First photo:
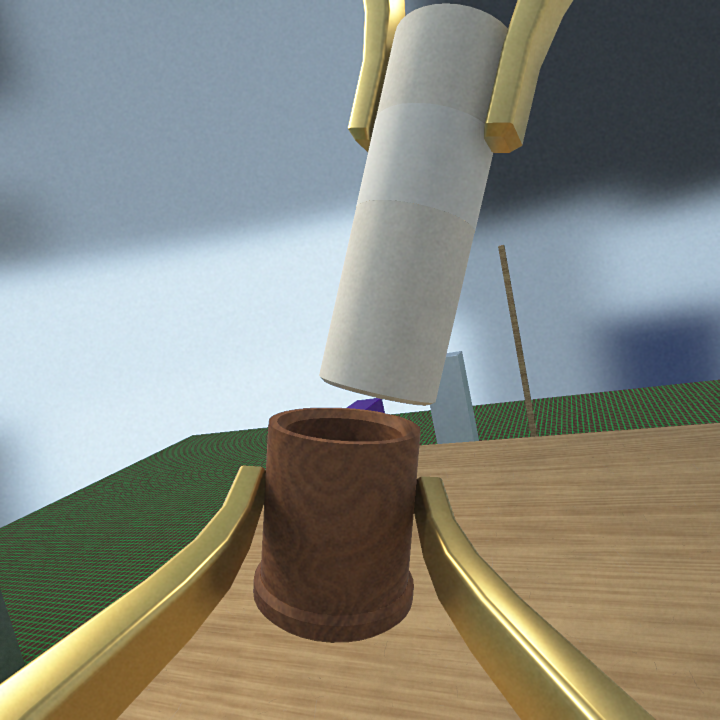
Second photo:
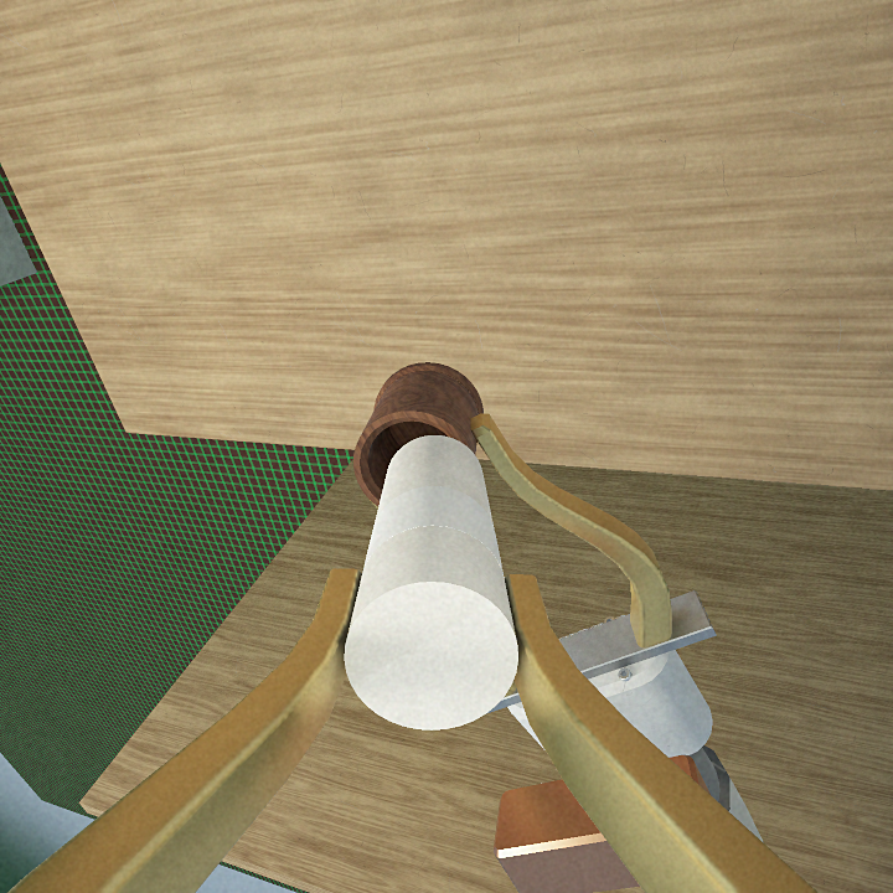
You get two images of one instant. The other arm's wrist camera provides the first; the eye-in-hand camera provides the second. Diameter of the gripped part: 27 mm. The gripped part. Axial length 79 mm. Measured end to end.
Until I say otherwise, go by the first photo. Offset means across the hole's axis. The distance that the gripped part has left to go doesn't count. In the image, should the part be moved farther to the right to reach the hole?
No
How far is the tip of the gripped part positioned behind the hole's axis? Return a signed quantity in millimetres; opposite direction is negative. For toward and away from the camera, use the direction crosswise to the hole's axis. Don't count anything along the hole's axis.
-3.0
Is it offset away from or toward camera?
Toward
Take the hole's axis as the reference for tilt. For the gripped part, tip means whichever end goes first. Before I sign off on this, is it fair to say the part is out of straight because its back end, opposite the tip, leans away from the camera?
Yes
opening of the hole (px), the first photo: x=345, y=423
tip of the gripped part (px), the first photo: x=376, y=392
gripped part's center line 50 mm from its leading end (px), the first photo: x=425, y=175
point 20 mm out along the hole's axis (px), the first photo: x=350, y=338
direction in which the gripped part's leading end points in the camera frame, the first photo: [-0.22, 0.98, 0.03]
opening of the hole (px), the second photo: x=413, y=467
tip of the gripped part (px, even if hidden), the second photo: x=434, y=480
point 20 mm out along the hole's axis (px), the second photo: x=402, y=502
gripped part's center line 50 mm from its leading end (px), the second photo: x=433, y=568
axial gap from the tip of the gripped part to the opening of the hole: 8.3 mm
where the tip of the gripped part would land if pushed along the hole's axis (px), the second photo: x=438, y=467
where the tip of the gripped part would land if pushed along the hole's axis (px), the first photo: x=373, y=428
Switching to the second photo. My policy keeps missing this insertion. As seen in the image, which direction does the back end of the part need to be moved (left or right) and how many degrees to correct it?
Left, 4 degrees
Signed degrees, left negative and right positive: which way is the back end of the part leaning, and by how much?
+4°
